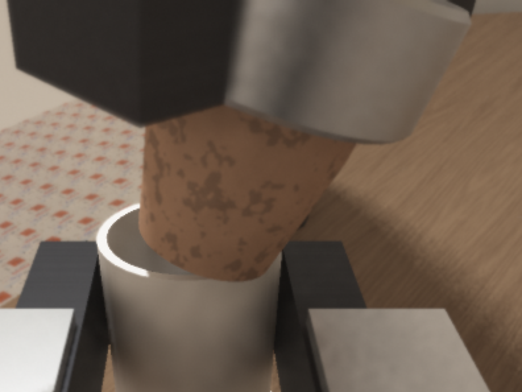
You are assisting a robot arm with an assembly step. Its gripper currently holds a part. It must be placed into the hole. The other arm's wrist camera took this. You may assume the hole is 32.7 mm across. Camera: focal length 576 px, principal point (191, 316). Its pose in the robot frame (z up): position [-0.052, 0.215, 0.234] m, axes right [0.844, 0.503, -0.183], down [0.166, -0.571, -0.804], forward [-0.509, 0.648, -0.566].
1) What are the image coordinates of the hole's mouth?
(189, 232)
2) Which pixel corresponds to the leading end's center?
(205, 240)
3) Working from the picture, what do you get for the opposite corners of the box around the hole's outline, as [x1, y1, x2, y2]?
[106, 199, 273, 274]
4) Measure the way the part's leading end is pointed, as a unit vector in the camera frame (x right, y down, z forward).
[-0.29, 0.76, 0.58]
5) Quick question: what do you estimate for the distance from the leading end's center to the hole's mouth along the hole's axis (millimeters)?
4.4 mm
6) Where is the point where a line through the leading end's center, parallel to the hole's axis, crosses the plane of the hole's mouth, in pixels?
(205, 262)
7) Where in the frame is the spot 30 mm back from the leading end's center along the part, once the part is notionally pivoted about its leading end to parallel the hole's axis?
(204, 54)
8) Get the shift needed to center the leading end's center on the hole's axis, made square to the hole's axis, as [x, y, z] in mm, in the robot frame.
[-8.5, 8.7, 0.4]
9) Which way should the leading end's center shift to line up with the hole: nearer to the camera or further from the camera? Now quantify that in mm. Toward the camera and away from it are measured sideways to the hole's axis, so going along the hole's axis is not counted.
further, 11.8 mm
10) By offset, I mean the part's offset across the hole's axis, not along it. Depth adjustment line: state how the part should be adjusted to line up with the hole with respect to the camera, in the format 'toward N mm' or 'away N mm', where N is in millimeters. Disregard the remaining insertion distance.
away 11.8 mm
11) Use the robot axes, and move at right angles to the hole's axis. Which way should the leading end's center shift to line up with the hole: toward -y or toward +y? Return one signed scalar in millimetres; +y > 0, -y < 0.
8.7
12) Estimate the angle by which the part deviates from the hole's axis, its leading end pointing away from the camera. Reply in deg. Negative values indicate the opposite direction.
2
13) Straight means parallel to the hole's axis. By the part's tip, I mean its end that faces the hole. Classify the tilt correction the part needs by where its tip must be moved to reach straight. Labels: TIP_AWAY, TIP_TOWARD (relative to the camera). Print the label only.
TIP_TOWARD
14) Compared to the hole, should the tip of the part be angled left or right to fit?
Right.
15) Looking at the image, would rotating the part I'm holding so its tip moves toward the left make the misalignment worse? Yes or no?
Yes
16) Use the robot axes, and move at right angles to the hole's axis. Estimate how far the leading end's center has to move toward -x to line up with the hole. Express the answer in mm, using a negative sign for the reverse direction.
8.5
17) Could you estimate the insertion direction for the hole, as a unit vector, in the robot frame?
[-0.14, -0.09, -0.99]
